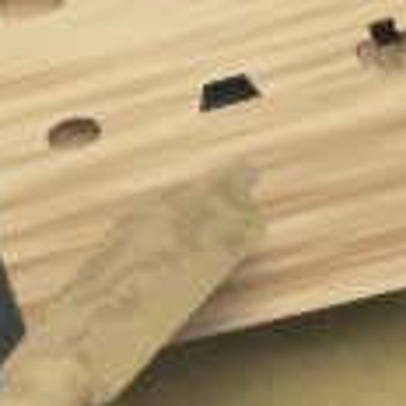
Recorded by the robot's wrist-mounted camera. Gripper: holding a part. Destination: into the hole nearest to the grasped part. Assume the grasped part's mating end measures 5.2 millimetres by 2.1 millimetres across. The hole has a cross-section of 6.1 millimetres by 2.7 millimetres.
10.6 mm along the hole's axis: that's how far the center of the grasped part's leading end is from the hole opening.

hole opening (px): (227, 92)
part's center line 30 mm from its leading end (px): (94, 338)
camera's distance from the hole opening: 23.1 cm
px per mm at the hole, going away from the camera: 10.5
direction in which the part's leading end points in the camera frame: [0.48, -0.55, 0.68]
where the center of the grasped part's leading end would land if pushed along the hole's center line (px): (237, 128)
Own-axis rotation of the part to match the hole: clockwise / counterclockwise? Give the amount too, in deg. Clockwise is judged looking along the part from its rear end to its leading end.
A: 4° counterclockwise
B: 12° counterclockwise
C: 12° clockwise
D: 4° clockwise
C
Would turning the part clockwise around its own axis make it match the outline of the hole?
yes
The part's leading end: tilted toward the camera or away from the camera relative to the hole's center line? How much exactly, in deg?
toward, 6°
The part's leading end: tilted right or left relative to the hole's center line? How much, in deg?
right, 20°
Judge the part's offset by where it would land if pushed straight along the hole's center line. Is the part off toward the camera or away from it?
away
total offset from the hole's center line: 3.6 mm
